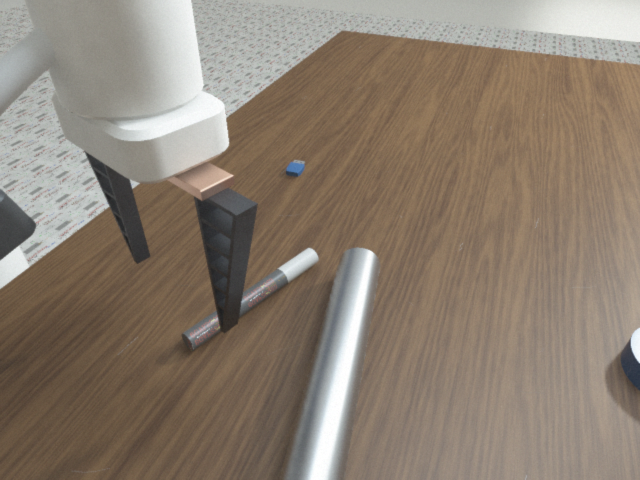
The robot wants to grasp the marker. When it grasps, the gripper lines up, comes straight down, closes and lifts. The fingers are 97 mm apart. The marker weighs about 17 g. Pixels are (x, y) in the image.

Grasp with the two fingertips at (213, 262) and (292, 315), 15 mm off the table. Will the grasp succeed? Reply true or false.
false
